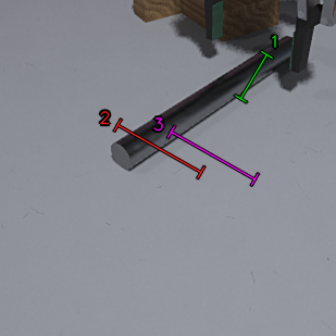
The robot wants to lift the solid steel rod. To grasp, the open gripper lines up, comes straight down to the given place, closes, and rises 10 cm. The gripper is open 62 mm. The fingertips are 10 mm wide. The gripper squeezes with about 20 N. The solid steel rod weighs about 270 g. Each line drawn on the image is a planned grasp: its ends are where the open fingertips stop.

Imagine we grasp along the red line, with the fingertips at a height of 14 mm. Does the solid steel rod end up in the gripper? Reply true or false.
false
